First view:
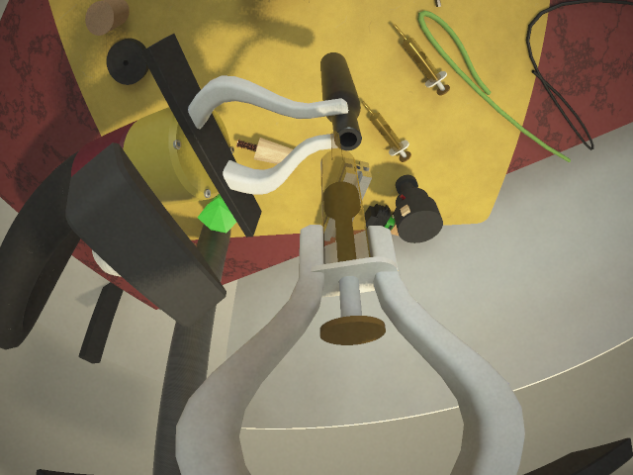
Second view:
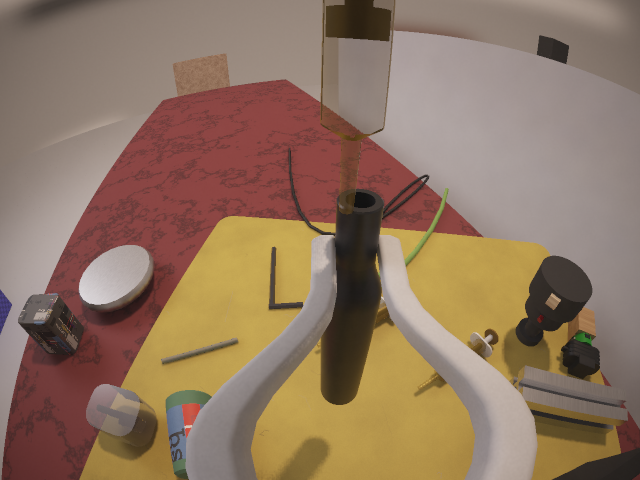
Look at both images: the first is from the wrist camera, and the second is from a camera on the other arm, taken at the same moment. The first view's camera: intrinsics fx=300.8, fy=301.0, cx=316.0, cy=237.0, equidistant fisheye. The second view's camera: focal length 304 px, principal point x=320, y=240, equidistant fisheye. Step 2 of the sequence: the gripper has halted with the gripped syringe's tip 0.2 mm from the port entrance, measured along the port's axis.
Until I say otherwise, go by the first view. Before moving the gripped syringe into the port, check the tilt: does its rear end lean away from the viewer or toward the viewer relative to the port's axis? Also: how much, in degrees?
1 degree away
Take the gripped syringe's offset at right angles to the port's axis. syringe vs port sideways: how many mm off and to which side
5 mm, left
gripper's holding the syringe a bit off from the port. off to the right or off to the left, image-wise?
to the left
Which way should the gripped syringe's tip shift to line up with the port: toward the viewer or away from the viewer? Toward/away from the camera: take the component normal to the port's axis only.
away
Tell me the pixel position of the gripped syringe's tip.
x=334, y=134
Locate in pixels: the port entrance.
x=348, y=139
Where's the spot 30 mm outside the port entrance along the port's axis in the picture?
x=355, y=182
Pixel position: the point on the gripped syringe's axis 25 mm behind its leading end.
x=338, y=169
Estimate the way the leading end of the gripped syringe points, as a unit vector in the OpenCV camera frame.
[-0.01, -0.77, 0.63]
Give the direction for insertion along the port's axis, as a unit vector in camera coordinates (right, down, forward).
[-0.01, -0.76, 0.65]
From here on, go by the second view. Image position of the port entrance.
x=360, y=199
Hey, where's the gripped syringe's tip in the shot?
x=346, y=210
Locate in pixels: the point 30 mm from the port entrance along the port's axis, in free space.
x=369, y=79
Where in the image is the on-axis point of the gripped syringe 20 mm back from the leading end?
x=352, y=129
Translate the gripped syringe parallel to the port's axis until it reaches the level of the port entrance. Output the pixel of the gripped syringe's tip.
x=346, y=210
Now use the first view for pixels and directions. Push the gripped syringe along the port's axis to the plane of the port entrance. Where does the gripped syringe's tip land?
x=334, y=134
